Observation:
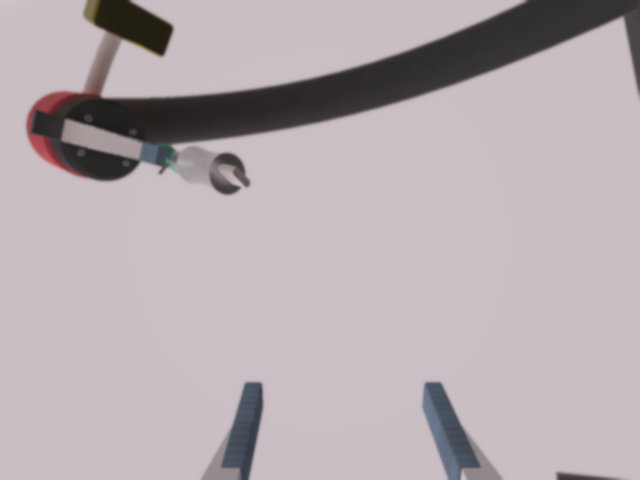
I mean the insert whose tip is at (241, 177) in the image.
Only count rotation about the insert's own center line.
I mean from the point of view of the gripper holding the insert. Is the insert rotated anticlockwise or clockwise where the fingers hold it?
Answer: Anticlockwise
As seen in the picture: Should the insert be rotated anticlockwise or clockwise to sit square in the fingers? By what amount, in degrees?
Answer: Anticlockwise, 27 deg
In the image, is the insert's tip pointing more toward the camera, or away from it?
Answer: Toward
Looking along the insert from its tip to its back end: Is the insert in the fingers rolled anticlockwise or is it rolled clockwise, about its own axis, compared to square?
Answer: Clockwise
